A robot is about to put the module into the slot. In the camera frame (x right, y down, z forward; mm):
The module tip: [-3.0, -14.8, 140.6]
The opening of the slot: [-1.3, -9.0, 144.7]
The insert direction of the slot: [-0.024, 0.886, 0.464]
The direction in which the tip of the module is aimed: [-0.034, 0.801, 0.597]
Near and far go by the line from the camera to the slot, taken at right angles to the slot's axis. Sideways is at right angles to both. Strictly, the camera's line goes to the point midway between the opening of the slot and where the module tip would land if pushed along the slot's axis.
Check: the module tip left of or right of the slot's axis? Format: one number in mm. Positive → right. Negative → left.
-1.9
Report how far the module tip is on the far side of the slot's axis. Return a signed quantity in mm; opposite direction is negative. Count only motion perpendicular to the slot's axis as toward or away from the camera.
-0.9
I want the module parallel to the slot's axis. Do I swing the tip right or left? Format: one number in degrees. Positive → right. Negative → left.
1
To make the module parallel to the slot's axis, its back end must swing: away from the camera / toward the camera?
away
